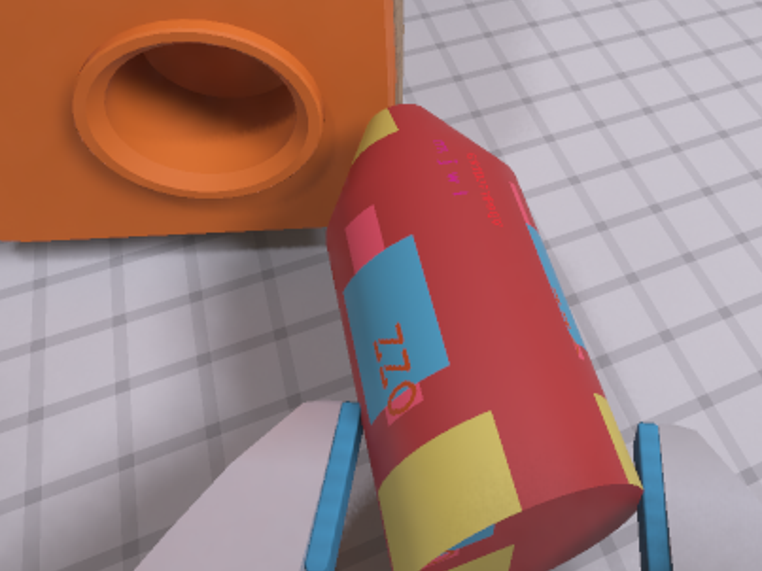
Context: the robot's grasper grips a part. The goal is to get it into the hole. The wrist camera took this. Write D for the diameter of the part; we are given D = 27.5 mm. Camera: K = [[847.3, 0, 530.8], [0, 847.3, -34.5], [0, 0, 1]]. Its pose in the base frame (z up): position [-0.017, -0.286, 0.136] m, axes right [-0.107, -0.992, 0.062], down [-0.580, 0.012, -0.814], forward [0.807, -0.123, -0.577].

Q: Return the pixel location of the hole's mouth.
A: (199, 121)

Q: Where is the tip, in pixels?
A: (398, 125)

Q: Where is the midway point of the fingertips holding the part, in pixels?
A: (499, 422)

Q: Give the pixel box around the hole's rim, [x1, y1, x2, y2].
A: [100, 52, 294, 183]

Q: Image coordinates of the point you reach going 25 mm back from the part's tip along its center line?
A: (441, 269)

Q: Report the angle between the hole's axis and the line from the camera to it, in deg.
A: 47

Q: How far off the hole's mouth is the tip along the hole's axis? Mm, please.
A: 3 mm

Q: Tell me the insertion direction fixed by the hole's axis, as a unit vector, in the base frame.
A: [1.00, 0.00, 0.00]

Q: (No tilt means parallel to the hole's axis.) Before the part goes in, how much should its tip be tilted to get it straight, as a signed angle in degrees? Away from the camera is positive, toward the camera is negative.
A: +3°

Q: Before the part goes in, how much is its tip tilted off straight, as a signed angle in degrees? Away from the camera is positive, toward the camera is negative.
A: -3°

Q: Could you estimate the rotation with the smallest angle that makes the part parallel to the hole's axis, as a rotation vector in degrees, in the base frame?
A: [0, 6, -14]

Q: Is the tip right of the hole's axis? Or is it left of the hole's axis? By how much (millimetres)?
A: 29 mm right

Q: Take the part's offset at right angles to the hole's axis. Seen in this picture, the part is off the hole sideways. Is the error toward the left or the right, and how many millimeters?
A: Toward the right, 29 mm
